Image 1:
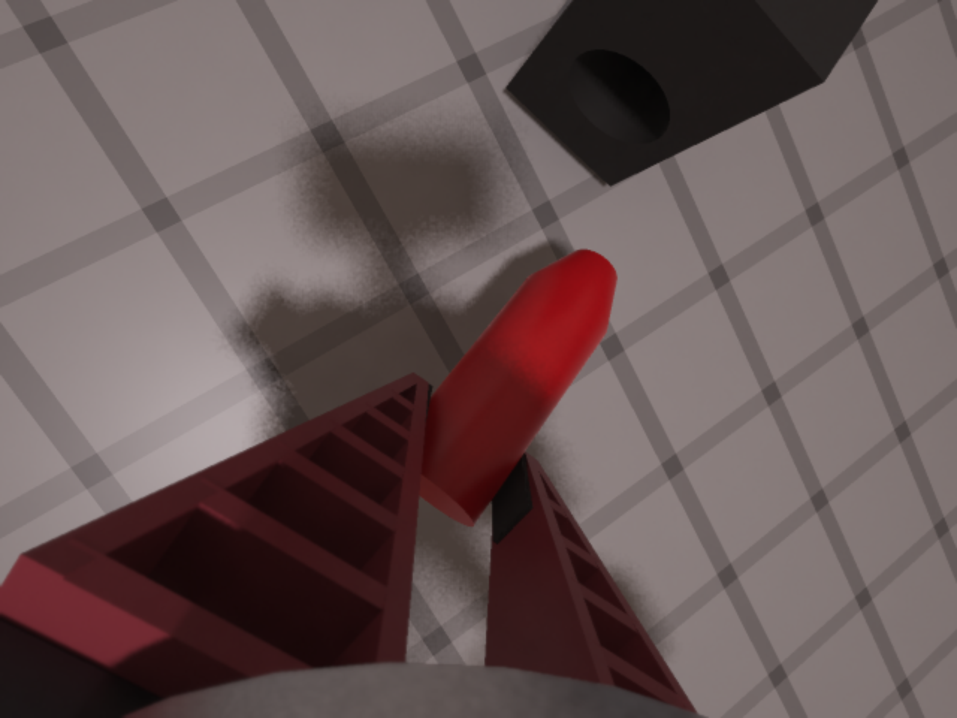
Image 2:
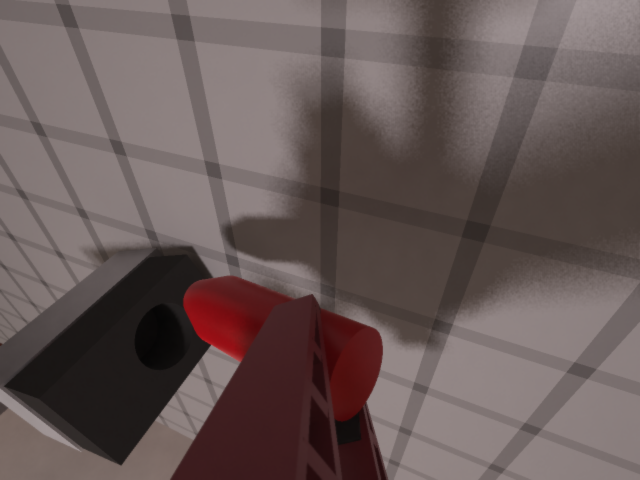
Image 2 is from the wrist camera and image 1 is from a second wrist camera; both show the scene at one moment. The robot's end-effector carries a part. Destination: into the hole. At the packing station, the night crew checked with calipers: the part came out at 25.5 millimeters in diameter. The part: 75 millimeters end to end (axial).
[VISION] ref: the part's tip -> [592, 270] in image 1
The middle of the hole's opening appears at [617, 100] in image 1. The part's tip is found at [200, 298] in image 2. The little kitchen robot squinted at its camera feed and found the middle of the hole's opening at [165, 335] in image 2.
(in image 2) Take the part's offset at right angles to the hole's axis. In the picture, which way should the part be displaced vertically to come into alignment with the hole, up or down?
Down
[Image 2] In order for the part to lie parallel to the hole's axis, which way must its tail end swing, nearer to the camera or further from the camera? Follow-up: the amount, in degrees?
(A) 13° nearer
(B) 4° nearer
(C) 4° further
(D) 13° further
C
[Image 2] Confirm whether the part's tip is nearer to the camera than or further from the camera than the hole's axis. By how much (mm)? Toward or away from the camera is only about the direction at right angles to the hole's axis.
16 mm nearer
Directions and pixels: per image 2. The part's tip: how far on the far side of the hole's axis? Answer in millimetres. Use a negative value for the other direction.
-16
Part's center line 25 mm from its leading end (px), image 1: [544, 334]
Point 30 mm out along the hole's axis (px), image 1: [555, 185]
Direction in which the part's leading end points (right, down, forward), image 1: [0.57, -0.72, 0.39]
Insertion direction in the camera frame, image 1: [0.57, -0.81, 0.13]
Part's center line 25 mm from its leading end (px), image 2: [240, 317]
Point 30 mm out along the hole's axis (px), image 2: [209, 340]
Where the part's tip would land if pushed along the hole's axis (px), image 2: [141, 296]
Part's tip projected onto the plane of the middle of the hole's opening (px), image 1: [668, 160]
